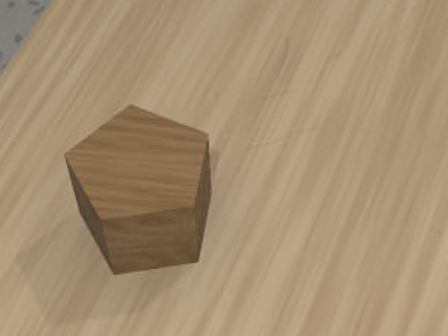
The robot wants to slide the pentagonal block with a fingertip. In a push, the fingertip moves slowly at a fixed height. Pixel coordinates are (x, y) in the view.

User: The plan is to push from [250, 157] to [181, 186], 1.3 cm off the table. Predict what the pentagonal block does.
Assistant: It slides along with almost no turn.
